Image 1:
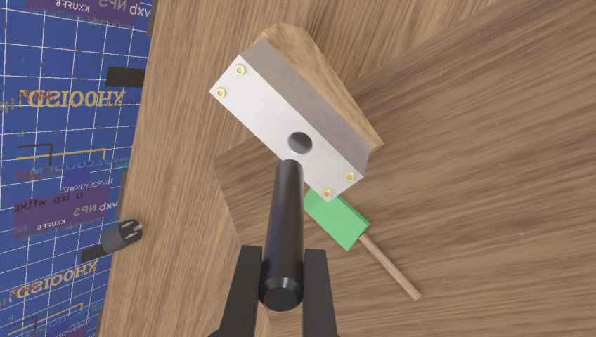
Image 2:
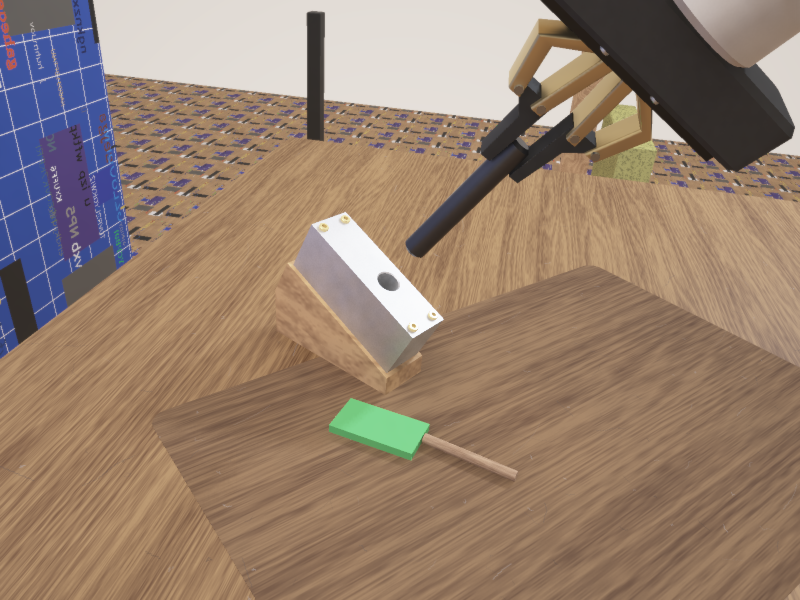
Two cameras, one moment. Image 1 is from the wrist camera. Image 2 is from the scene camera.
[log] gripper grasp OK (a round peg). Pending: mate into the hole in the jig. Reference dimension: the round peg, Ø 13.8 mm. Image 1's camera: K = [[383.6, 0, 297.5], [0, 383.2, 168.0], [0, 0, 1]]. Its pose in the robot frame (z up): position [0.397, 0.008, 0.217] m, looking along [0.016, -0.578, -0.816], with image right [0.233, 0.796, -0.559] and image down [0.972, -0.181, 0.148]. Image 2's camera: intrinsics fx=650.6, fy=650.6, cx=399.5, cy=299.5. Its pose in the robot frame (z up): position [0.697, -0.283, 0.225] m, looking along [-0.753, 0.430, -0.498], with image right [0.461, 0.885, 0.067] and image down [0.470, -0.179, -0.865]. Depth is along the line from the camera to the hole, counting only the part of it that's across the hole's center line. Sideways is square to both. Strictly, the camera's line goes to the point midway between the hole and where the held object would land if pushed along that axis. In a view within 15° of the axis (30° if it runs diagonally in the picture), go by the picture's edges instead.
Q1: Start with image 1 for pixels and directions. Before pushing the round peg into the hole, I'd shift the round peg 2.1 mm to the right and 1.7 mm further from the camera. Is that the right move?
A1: No. That move goes the wrong way. Tilt the round peg's tail end 10° to the left and 12° further from the camera, pivoting on its leading end. Move the round peg 2.1 mm to the left and 1.7 mm further from the camera. Then guide it straight in.
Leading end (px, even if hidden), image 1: [289, 169]
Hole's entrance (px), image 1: [299, 143]
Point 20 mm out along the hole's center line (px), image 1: [290, 161]
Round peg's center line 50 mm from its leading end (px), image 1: [285, 225]
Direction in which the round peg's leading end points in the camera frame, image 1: [0.01, -0.43, 0.90]
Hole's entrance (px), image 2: [388, 281]
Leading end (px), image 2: [412, 250]
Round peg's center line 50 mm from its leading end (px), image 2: [470, 193]
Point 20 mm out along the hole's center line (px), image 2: [401, 260]
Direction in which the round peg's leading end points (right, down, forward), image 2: [-0.62, 0.59, 0.52]
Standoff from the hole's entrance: 29.4 mm
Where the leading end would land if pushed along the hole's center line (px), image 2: [392, 281]
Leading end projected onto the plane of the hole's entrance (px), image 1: [304, 143]
